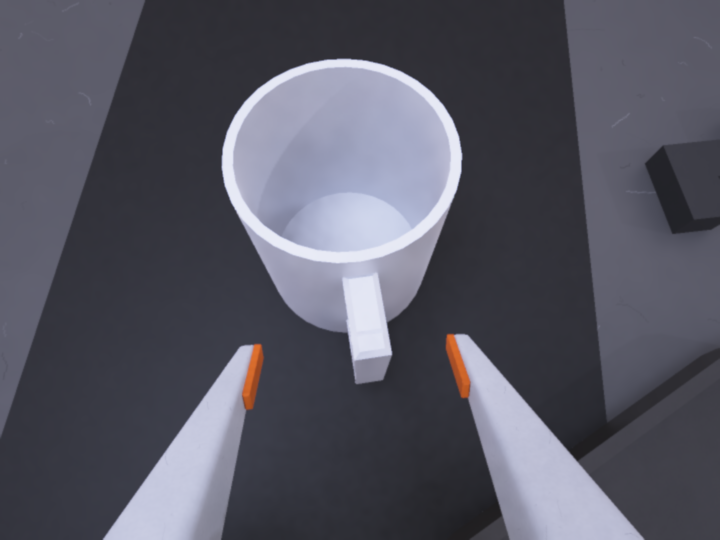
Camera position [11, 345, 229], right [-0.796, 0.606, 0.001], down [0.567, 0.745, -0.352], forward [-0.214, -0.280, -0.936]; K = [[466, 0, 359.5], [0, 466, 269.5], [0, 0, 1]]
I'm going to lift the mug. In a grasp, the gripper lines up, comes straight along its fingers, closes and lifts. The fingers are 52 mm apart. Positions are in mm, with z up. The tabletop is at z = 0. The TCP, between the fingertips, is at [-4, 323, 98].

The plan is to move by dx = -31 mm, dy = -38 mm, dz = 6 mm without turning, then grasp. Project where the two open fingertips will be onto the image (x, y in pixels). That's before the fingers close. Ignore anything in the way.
[276, 186] and [444, 178]

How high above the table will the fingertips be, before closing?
104 mm

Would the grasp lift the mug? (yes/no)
no
